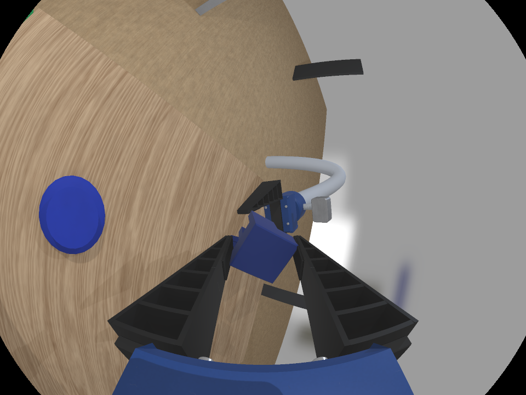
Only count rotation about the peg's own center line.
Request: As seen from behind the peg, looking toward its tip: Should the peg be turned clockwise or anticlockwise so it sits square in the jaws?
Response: Anticlockwise
